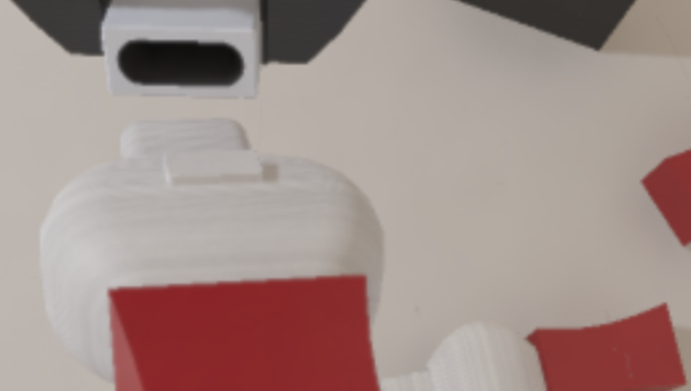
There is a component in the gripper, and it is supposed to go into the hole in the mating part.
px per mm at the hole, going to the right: 6.4
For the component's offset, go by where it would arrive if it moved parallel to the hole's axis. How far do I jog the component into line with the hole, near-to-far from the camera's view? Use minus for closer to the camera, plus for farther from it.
-3.3 mm
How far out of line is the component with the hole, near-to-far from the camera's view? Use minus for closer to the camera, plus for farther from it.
+3.3 mm
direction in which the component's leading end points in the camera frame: [-0.22, -0.69, 0.69]
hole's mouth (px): (180,63)
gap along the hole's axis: 16.8 mm
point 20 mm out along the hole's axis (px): (166,122)
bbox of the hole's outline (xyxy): [117, 39, 244, 87]
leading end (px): (184,137)
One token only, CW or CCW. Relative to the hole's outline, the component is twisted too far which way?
CW
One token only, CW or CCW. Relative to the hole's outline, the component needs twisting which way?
CCW
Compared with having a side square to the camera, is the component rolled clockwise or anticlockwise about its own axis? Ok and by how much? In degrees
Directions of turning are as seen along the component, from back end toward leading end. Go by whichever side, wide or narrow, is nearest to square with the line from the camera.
clockwise, 12°
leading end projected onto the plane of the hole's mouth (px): (194,87)
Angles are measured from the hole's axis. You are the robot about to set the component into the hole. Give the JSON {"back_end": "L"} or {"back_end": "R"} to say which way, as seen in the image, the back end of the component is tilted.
{"back_end": "R"}
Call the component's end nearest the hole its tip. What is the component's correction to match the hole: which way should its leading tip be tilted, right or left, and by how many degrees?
Right, 12 degrees
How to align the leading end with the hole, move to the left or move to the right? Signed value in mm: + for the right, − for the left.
-2.9
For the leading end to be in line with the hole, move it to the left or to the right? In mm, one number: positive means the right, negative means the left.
-2.9
